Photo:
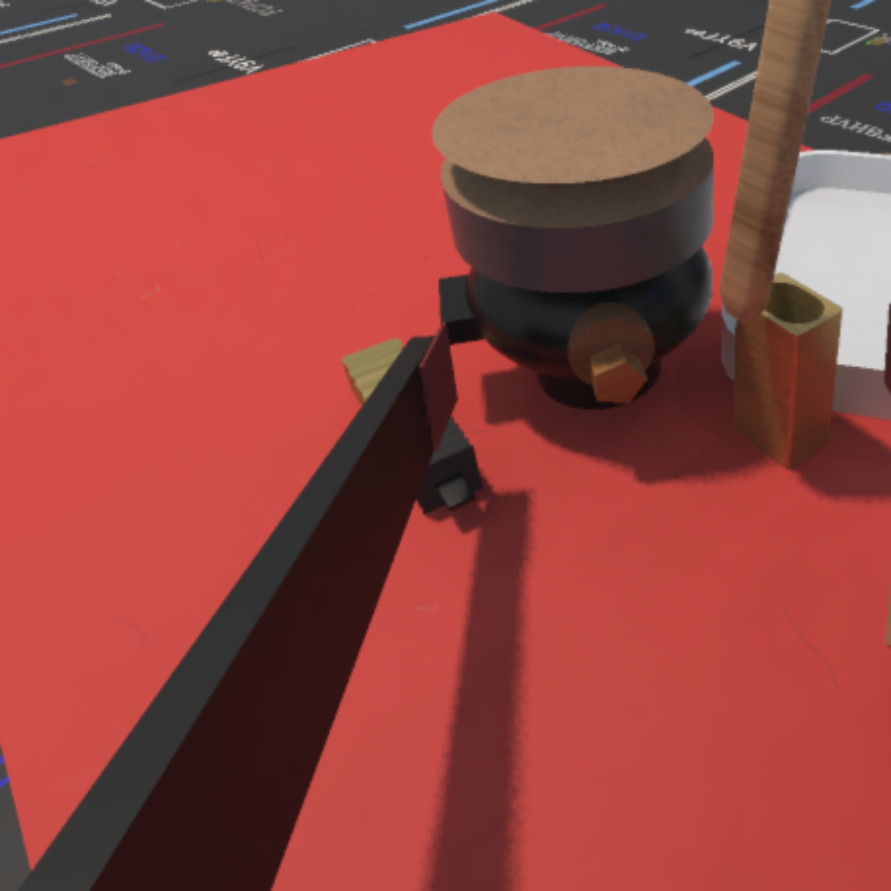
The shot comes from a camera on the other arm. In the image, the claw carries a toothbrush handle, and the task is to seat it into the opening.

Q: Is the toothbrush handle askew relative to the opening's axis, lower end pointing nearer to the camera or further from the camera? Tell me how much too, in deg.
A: 7.8 degrees nearer
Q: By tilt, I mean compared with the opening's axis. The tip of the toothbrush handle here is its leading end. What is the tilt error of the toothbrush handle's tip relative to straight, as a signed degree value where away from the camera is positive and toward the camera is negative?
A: -7.8°
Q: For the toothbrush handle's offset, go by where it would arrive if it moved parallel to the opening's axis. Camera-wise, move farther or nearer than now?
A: Farther
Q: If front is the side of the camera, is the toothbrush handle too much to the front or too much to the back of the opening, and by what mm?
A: Too much to the front, 9.6 mm.
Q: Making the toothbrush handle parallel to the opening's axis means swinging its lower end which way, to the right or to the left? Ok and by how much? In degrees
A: 8.0 degrees right
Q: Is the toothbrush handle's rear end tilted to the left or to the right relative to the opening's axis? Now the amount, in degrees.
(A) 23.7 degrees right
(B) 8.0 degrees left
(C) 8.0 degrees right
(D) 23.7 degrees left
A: C
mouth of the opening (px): (788, 302)
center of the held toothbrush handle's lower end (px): (740, 315)
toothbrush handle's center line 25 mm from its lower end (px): (762, 195)
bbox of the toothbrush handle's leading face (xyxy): [725, 307, 754, 323]
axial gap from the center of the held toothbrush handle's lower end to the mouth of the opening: 3.3 mm
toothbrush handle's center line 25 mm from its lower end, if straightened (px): (742, 202)
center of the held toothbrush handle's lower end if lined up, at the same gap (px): (789, 289)
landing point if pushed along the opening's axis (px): (739, 328)
